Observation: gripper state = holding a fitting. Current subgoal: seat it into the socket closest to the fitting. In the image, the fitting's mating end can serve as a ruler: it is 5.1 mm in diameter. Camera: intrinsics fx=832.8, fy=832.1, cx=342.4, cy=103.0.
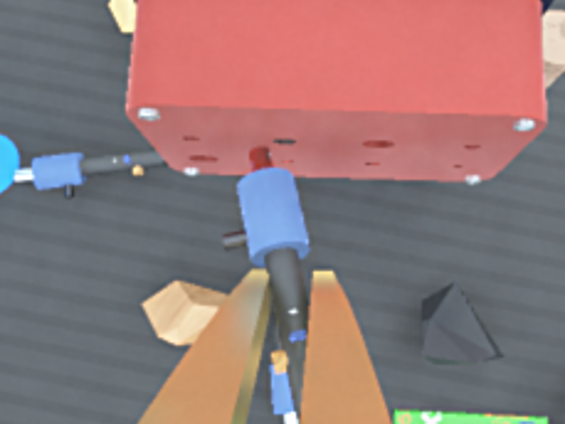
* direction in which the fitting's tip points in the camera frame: [-0.23, -0.82, 0.53]
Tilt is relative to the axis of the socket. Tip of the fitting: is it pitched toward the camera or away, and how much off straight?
Away, 18°
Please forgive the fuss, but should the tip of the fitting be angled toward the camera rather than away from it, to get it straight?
Yes
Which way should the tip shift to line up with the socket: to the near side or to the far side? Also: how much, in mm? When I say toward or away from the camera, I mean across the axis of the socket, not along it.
Hard to tell from this view: somewhere between 3 mm to the near side and 8 mm to the far side. A closer look or another angle would help.
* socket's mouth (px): (284, 141)
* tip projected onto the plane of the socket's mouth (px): (259, 141)
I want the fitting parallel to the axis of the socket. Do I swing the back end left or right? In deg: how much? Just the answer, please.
left, 13°
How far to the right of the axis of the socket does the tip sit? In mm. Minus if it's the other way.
-6
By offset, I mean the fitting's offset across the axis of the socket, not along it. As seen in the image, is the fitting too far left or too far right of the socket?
Too far left
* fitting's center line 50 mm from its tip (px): (302, 360)
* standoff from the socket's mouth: 3 mm
